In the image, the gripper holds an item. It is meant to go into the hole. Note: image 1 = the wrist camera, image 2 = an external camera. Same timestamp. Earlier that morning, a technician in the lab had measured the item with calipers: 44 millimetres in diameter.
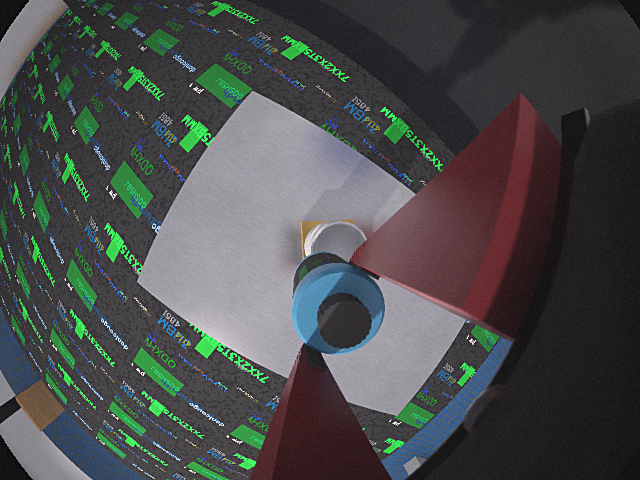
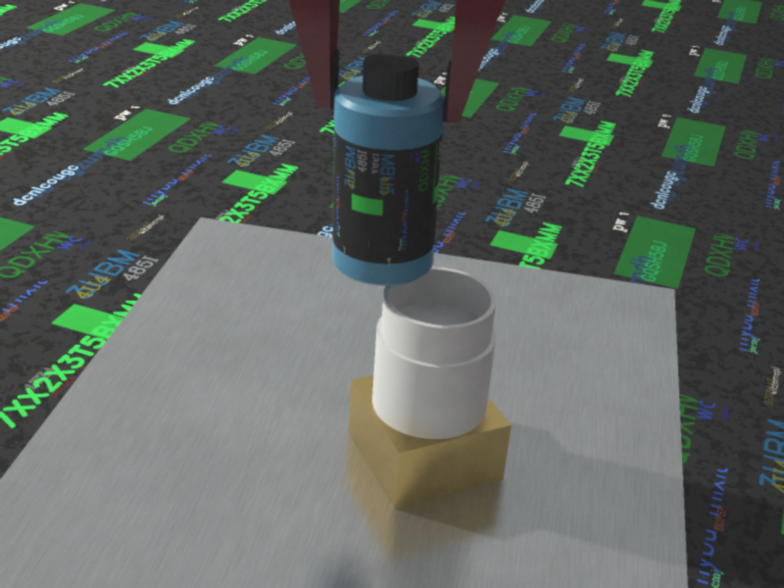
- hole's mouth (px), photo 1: [340, 251]
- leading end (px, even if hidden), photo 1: [322, 279]
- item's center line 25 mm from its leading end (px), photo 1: [326, 287]
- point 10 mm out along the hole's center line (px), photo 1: [343, 252]
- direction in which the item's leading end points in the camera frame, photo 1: [-0.11, -0.04, 0.99]
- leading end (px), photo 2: [382, 262]
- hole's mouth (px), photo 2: [439, 296]
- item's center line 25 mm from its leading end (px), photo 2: [384, 211]
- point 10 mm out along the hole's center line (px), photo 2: [441, 276]
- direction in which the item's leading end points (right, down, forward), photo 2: [-0.04, 0.86, 0.51]
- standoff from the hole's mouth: 10.9 mm
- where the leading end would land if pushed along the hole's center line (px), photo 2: [381, 283]
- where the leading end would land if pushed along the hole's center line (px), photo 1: [320, 276]

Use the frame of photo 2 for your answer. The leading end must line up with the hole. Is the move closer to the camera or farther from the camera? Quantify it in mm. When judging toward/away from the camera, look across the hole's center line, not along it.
6.6 mm closer
